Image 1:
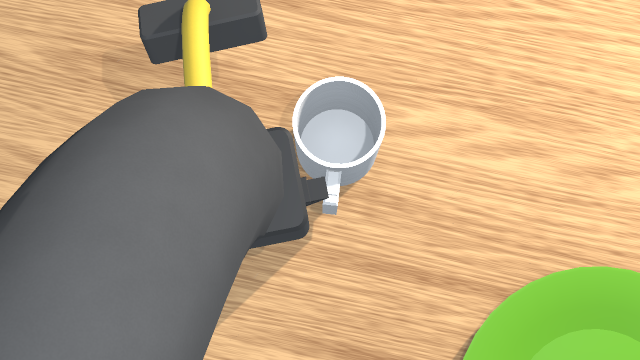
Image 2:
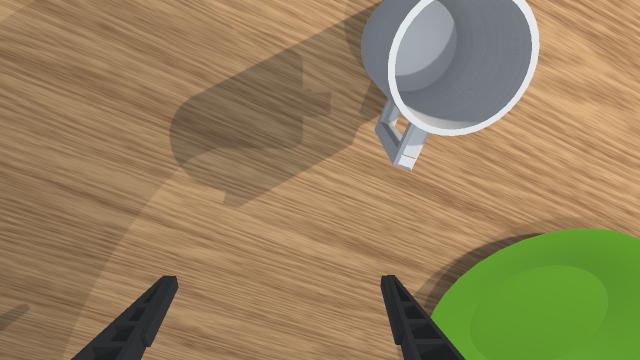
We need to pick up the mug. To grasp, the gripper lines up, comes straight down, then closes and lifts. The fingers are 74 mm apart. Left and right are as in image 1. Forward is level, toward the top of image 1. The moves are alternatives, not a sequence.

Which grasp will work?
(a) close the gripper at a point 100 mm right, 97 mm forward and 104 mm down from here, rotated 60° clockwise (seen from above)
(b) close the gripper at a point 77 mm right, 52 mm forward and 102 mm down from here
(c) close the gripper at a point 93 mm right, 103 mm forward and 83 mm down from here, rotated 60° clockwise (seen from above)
(b)
